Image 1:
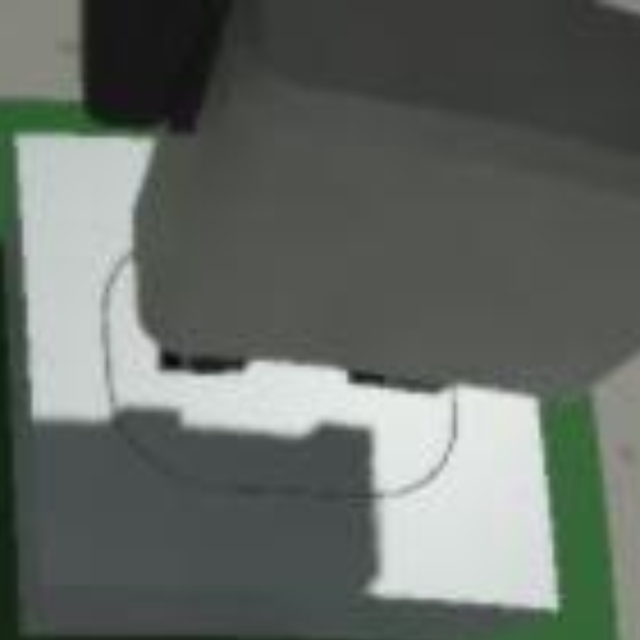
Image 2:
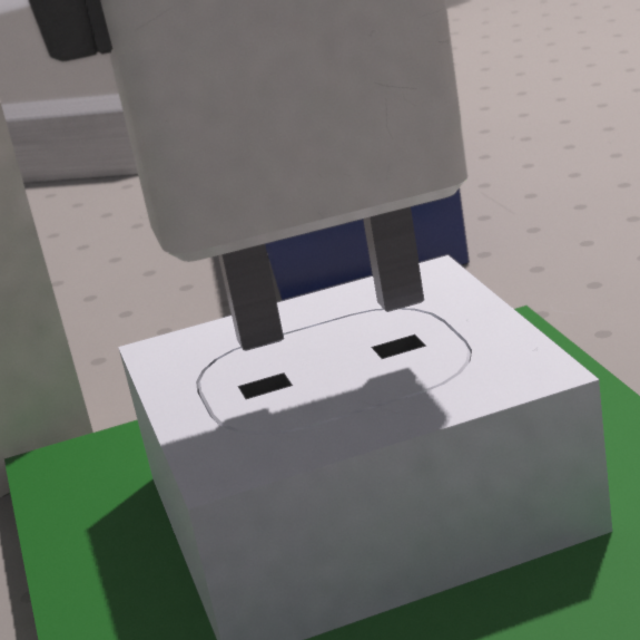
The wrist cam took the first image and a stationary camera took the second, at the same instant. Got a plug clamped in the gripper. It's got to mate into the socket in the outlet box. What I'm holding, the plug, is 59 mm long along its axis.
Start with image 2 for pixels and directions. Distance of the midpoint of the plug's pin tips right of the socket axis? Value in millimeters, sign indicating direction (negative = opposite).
1.1
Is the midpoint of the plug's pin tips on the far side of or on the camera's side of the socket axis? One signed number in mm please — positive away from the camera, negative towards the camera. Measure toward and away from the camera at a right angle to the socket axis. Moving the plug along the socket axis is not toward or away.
-4.7
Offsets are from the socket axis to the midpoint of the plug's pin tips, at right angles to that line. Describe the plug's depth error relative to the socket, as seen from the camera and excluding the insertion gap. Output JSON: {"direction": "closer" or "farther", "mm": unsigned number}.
{"direction": "closer", "mm": 4.7}
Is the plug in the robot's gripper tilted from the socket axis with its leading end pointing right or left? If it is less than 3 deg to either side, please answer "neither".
neither
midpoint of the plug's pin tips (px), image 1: [312, 366]
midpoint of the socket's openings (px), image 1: [285, 358]
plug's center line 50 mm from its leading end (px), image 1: [499, 124]
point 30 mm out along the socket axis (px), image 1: [368, 240]
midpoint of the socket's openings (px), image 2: [332, 365]
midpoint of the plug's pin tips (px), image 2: [332, 323]
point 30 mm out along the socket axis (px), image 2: [298, 183]
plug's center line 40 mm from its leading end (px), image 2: [283, 59]
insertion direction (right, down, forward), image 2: [0.14, 0.89, 0.43]
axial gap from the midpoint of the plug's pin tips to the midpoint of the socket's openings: 9.3 mm
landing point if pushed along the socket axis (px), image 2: [342, 378]
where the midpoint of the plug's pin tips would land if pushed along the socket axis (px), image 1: [288, 396]
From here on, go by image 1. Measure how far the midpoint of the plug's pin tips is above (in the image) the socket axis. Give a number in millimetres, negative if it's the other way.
-4.8
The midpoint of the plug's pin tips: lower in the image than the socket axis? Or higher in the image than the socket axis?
lower
